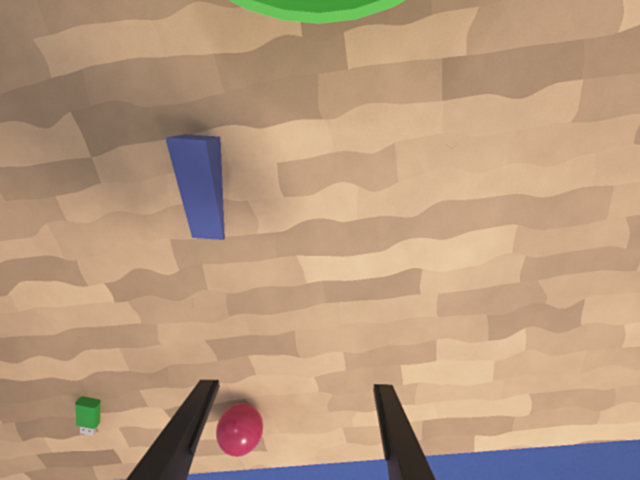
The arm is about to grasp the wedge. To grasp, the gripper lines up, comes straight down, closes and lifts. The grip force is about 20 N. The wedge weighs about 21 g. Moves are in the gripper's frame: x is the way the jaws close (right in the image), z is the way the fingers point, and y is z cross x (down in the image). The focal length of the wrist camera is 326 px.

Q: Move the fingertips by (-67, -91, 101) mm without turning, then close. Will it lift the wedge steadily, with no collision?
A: Yes.

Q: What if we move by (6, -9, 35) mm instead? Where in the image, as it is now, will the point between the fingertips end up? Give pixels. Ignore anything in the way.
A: (313, 318)

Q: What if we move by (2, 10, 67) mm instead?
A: (307, 313)

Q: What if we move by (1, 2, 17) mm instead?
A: (302, 359)

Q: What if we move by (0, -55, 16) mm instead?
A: (298, 253)

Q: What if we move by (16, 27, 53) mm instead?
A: (329, 350)

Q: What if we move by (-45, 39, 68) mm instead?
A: (237, 348)

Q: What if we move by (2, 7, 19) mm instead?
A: (303, 365)
